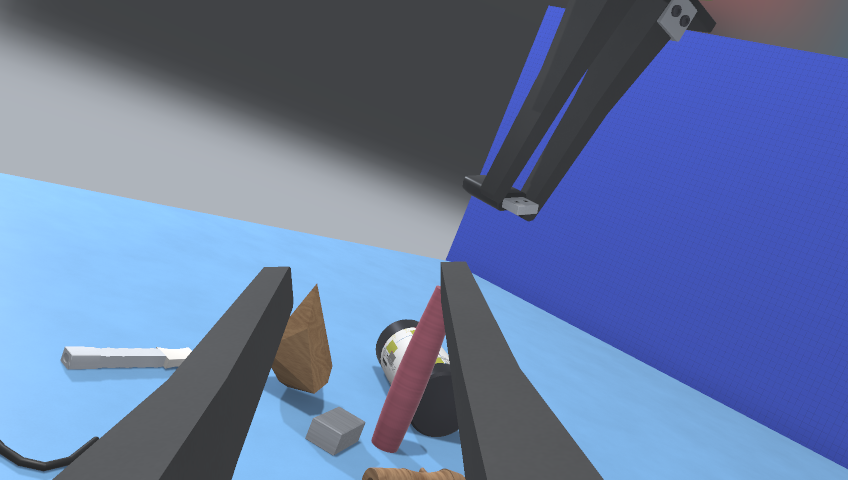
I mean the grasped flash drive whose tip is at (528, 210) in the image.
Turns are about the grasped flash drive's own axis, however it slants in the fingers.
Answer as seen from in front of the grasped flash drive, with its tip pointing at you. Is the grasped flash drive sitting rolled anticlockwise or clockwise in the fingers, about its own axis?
anticlockwise
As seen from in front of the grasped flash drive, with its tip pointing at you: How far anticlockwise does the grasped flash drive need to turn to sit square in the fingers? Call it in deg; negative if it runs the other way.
-28
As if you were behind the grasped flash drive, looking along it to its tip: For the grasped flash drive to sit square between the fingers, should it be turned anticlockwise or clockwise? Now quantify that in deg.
anticlockwise, 28°
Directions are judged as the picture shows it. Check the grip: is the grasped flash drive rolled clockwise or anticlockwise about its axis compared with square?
anticlockwise
